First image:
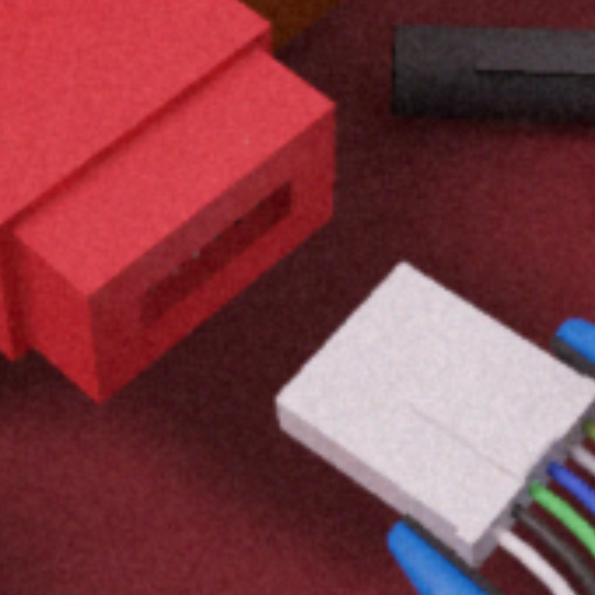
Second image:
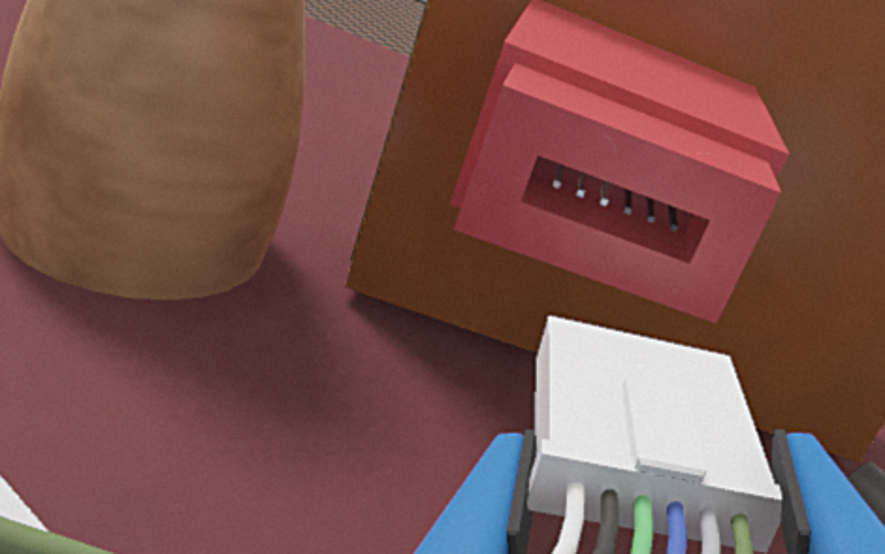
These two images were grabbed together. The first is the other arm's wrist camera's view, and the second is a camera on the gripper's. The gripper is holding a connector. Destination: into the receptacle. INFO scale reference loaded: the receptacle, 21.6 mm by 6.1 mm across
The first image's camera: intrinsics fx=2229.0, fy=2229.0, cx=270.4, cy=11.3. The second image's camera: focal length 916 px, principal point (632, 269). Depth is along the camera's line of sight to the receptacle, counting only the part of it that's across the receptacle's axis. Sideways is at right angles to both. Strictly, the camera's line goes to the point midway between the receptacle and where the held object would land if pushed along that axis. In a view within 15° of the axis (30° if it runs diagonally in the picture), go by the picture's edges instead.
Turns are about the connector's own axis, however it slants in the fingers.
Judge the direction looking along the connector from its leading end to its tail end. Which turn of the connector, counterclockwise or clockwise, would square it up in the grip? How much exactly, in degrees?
clockwise, 17°
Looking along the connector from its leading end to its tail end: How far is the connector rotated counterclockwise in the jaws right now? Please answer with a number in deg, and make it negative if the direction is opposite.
17
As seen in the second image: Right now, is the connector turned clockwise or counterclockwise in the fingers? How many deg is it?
clockwise, 17°
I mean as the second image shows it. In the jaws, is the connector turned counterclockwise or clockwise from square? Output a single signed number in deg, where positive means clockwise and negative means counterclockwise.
17
